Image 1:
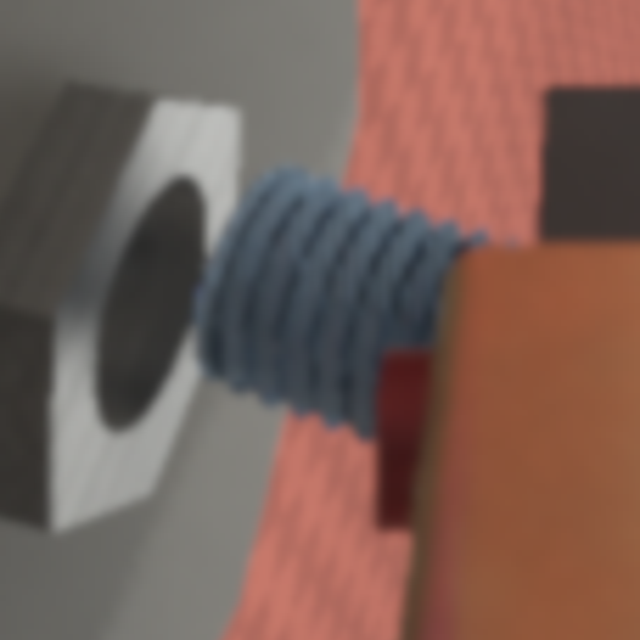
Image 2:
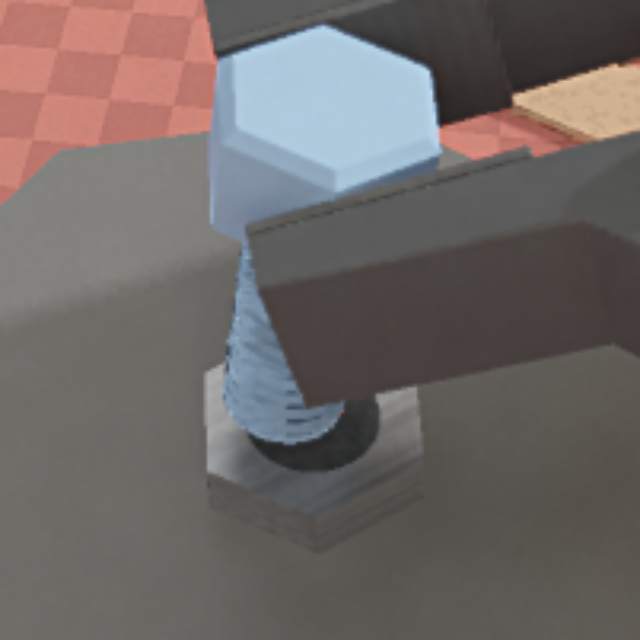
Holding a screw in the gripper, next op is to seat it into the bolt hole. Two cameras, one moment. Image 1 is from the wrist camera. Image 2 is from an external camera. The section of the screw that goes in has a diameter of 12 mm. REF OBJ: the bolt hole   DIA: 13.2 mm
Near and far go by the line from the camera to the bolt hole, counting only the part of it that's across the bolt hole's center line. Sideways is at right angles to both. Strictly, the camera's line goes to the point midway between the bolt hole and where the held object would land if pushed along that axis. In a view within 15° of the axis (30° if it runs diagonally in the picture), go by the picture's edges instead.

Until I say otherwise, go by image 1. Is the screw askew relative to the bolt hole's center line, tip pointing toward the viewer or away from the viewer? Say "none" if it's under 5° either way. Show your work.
Tip at [246, 269]
10 mm back along its center line: [406, 327]
If it were straight, that would be at [414, 305]
The difference has a component of 2.4 px toward the viewer
At about 4.57 px/mm, that's 2.4 / 4.57 = 0.5 mm
Its rear end leans asin(0.5 / 10) = 3° that way, so its tip points away from the viewer
Answer: none
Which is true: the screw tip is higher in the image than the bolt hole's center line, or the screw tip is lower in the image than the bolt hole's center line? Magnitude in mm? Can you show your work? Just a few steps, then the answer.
Tip at [246, 269], bolt hole at [154, 300]
Gap along the axis ≈ 4.1 mm
Pushed straight in, it lands at [179, 255]
Its miss has a component of 50.2 px toward the top of the picture
Scale that way ≈ 20.0 px/mm
Offset = 50.2 / 20.0 = 2.5 mm
Answer: higher, 2.5 mm
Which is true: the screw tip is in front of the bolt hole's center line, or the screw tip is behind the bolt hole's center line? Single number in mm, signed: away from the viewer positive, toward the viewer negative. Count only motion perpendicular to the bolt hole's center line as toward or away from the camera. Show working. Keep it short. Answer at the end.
Image 1: tip at [246, 269], bolt hole at [154, 300]
Image 2: tip at [283, 399], bolt hole at [312, 417]
Let g be the gap along the axis, d the offset away from image 1's camera, and s the offset downward in image 1
s ≈ -2.5 mm
In image 1 it looks 4.5 mm out along the axis: 0.93 g + 0.38 d = 4.5
In image 2 it looks -2.9 mm across the axis (right is positive): -0.83 d + 0.55 s = -2.9
Solving: g = 4.1 mm, d = 1.8 mm
Answer: 1.8
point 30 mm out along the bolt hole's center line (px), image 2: [314, 203]
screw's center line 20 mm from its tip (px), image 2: [306, 248]
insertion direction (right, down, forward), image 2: [-0.01, 0.71, 0.70]
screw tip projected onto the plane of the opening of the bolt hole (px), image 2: [283, 426]
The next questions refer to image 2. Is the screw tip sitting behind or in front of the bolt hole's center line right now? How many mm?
in front, 1.1 mm
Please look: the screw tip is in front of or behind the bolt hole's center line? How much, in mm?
in front, 1.1 mm
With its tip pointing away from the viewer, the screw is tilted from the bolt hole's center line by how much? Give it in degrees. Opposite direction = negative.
-4
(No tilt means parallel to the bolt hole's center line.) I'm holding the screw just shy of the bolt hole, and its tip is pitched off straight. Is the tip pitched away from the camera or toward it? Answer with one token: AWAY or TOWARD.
TOWARD
